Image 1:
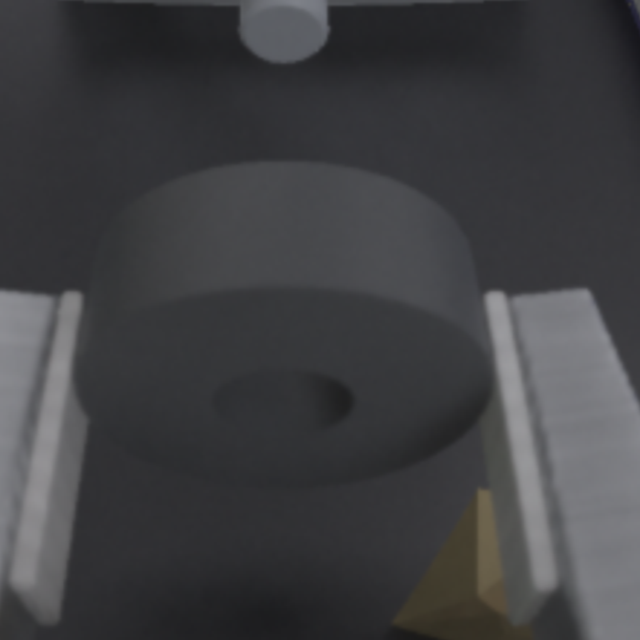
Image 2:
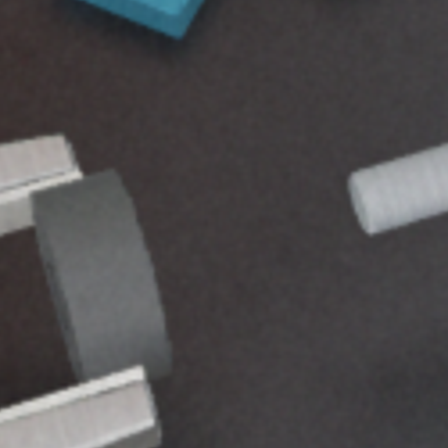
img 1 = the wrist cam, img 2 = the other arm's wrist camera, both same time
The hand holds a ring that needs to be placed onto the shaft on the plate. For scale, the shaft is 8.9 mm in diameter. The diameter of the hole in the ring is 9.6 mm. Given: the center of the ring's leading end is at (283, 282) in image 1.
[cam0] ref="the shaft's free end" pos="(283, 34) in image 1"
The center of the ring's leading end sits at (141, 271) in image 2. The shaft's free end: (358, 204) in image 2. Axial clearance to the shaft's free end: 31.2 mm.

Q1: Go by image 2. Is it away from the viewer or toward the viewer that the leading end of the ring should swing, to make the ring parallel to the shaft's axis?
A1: Toward

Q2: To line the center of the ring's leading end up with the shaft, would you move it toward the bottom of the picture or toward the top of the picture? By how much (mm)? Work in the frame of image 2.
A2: Down, 0.1 mm
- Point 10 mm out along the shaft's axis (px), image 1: (283, 102)
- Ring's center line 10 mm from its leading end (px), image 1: (283, 385)
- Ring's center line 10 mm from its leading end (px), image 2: (69, 291)
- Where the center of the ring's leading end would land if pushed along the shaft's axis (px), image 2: (358, 204)
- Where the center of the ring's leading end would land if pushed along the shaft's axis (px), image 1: (283, 32)
